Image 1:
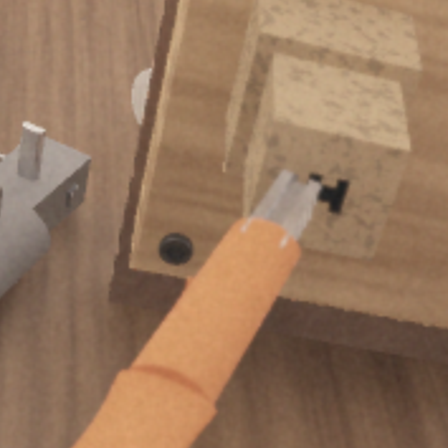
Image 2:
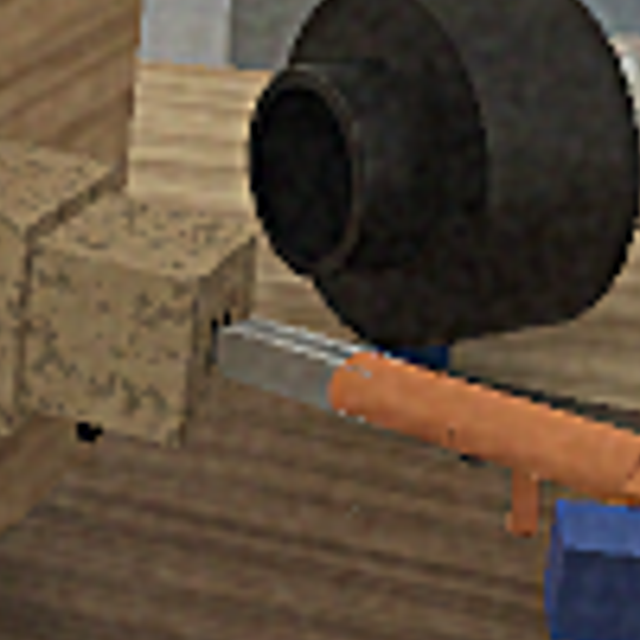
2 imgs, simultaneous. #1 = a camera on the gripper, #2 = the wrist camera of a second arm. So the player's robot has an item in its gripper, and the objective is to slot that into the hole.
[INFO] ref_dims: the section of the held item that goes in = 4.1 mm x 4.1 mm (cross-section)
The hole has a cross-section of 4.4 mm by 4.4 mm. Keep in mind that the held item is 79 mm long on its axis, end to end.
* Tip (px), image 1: x=300, y=188
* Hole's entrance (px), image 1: x=325, y=193
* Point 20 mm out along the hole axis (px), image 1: x=332, y=312
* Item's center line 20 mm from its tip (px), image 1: x=244, y=275
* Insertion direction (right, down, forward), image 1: [-0.08, -0.67, 0.74]
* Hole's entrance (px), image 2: x=220, y=336
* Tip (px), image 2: x=225, y=341
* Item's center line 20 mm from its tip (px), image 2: x=423, y=404
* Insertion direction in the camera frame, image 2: [-0.93, -0.17, 0.34]
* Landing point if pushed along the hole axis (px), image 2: x=207, y=336
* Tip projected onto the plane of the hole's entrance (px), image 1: x=300, y=180
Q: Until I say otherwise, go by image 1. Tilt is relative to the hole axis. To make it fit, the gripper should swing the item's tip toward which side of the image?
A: Left
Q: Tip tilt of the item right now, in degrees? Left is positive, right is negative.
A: -15°
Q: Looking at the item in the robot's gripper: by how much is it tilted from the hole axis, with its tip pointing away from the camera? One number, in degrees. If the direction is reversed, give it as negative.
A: 10
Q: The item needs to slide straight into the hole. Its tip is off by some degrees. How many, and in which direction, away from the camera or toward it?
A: 10 degrees, away from the camera.
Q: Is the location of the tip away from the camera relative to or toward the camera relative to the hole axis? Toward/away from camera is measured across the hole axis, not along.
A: Toward
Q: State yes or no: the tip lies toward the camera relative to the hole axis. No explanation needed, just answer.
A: Yes
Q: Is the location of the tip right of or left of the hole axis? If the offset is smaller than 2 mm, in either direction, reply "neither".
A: Left
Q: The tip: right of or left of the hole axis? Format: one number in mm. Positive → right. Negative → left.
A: -2.5
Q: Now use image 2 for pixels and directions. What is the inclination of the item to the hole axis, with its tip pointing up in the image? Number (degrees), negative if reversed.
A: 3
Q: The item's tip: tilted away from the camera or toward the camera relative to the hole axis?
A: Away
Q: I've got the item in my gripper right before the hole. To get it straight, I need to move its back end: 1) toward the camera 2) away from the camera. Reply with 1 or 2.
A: 2
